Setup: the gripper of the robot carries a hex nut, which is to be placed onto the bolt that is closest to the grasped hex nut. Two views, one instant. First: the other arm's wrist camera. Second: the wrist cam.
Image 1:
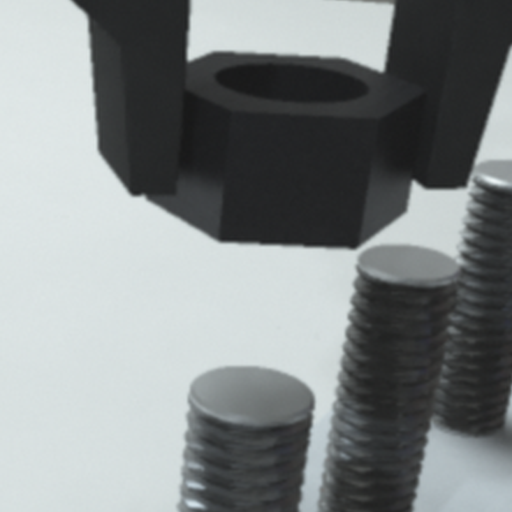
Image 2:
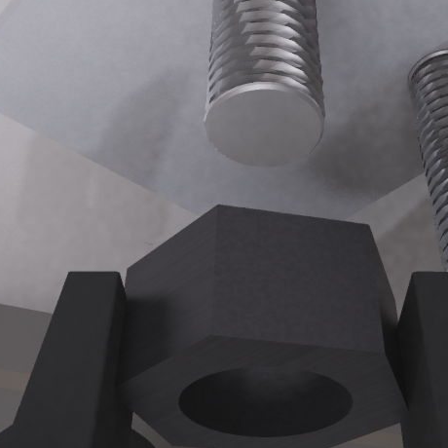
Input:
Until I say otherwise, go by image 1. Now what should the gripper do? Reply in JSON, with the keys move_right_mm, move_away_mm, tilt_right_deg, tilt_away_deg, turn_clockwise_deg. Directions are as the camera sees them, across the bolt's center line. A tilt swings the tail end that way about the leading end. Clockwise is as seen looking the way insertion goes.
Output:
{"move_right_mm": 0.0, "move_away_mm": 0.1, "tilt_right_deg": 0, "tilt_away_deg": 0, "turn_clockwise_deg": 0}
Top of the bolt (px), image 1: [252, 390]
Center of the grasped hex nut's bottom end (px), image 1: [275, 207]
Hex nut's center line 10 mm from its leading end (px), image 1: [287, 116]
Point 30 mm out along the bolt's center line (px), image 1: [284, 140]
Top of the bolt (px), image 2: [264, 130]
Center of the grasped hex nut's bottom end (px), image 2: [265, 282]
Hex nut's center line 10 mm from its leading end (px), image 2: [265, 369]
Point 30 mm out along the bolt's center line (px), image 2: [265, 345]
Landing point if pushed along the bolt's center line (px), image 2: [264, 131]
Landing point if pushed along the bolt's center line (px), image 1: [253, 390]
